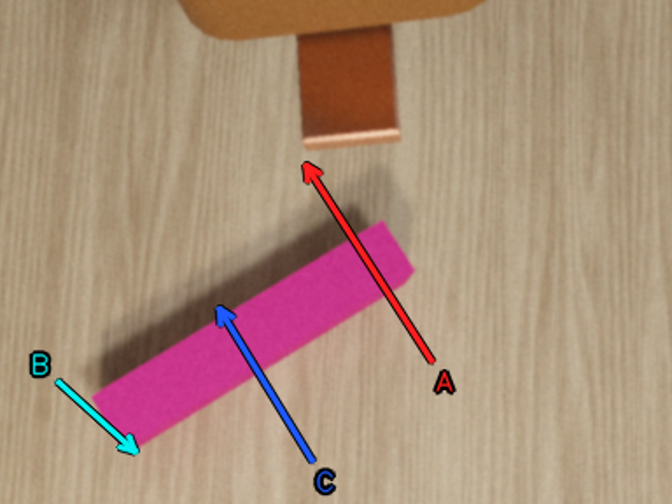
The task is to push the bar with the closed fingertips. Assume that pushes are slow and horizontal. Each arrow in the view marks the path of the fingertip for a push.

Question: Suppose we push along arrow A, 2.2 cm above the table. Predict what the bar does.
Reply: It slides, and turns counterclockwise by about 45° (seen from above).
